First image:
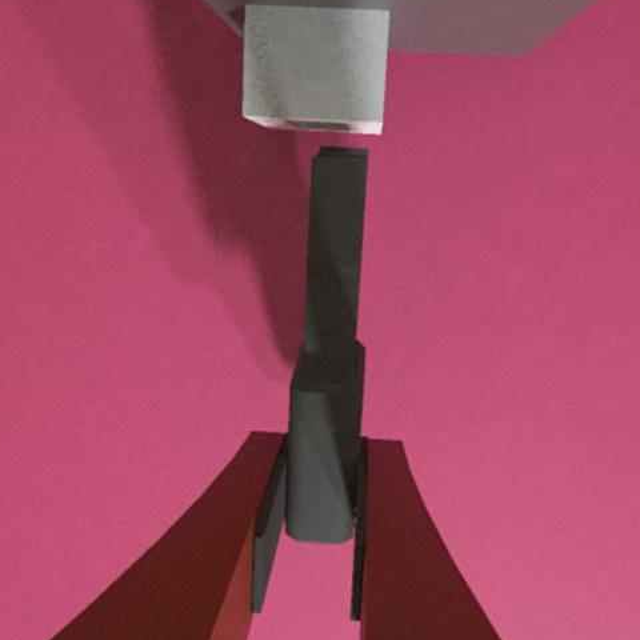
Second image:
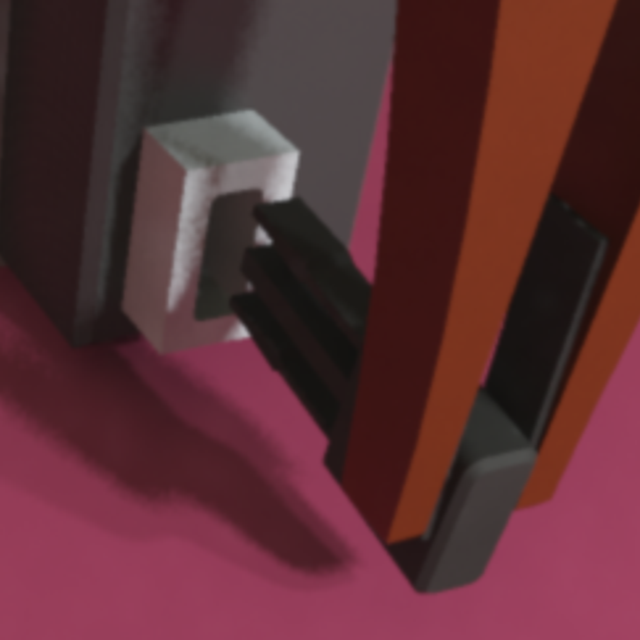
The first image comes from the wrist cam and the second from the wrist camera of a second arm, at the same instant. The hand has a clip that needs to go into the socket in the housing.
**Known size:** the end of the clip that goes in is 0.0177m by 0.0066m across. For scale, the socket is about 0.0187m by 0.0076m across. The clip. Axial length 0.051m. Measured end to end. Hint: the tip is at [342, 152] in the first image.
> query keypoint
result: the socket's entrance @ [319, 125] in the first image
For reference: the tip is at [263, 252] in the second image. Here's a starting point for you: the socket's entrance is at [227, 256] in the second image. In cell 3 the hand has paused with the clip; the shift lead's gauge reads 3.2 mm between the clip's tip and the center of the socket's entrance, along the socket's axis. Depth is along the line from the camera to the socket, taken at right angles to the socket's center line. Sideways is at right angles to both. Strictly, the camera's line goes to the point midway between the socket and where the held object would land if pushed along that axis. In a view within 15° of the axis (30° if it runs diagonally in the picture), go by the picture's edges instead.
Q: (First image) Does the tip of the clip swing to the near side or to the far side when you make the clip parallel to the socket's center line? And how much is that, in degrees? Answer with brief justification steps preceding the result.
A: If it were straight, the clip would be seen about 89° from end-on
It's seen about 96° from end-on
Its tail end leans 96 - 89 = 7° to the far side, so its tip points to the near side
=> 7° to the far side

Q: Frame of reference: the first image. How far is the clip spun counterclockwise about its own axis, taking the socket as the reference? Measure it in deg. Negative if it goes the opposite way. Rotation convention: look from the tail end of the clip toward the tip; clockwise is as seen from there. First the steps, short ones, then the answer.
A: Across its tip, its midline runs from [315, 151] to [368, 154]
Matched to the socket, that would run from [315, 151] to [368, 154]
So it's rolled about 0°
=> 0

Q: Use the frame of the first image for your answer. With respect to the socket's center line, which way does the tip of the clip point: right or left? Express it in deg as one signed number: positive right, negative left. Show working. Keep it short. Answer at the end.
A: Tip at [342, 152]
50 mm back along its center line: [322, 504]
If it were straight, that would be at [322, 523]
The difference has a component of 0.3 px right
At about 6.97 px/mm, that's 0.3 / 6.97 = 0.0 mm
Its tail end leans asin(0.0 / 50) = 0° that way
=> 0

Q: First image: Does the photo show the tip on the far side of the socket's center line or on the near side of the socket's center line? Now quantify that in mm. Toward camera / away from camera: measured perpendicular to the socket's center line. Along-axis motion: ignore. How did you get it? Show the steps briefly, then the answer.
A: The first image: tip at [342, 152], socket at [319, 125]
The second image: tip at [263, 252], socket at [227, 256]
Let g be the gap along the axis, d the offset away from the first image's camera, and s the offset to the right in the first image
s ≈ 3.0 mm
In the first image it looks 3.1 mm out along the axis: 1.0 g + 0.05 d = 3.1
In the second image it looks 3.5 mm across the axis (right is positive): -0.72 d + 0.69 s = 3.5
Solving: g = 3.2 mm, d = -2.0 mm
=> 2.0 mm to the near side

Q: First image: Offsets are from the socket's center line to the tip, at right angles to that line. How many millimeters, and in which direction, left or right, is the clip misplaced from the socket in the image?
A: 3.0 mm, right

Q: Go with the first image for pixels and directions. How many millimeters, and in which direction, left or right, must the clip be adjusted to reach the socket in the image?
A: 3.0 mm, left
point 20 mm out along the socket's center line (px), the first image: [311, 283]
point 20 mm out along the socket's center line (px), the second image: [307, 339]
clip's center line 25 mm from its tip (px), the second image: [361, 379]
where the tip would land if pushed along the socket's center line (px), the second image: [251, 239]
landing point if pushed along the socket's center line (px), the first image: [343, 126]

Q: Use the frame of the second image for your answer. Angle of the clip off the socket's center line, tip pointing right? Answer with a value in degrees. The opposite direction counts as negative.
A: +5

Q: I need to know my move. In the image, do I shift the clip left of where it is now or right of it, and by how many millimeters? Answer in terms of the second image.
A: Left of it, 3.5 mm

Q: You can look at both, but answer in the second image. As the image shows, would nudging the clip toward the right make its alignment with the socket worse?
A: Yes
